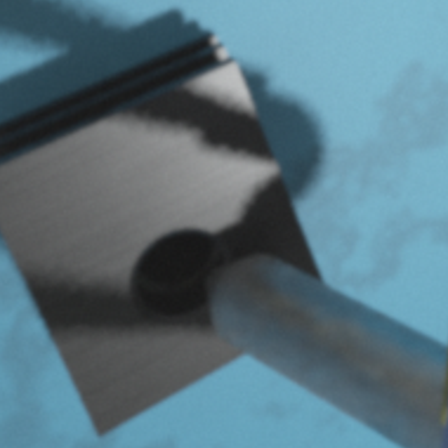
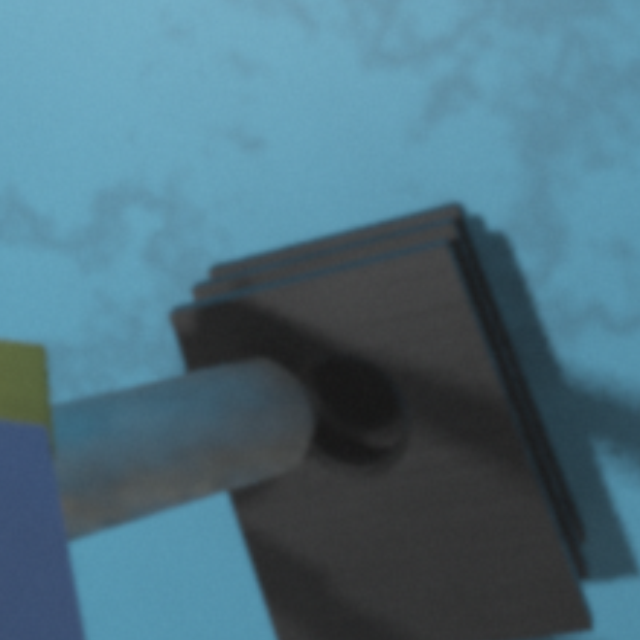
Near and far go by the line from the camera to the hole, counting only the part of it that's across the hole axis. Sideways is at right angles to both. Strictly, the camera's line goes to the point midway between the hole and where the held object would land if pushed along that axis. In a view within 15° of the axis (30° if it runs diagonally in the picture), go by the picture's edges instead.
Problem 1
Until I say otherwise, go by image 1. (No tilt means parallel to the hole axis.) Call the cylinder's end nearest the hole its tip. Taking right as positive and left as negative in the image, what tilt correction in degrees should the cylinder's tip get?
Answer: 27°
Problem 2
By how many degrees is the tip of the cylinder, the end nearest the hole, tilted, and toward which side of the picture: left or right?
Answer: 27° to the left
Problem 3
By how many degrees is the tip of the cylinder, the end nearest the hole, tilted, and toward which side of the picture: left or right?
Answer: 27° to the left
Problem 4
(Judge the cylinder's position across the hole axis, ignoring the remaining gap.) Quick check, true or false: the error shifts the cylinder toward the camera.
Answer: False
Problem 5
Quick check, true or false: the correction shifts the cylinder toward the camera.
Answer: True
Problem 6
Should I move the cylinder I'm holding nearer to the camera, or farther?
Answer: I should move it nearer.
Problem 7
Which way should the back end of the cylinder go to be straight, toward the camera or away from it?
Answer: Toward the camera, by 12°.
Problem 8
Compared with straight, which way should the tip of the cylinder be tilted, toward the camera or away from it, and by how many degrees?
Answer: Away from the camera, 12°
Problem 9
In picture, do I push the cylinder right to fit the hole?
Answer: No
